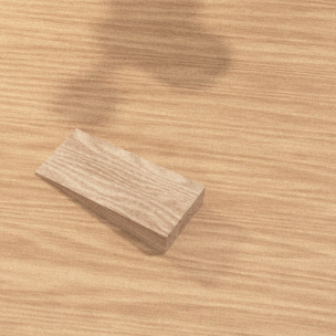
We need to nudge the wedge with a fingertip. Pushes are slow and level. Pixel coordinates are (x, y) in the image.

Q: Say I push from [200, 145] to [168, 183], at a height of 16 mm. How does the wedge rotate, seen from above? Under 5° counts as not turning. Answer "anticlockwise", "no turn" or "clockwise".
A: clockwise
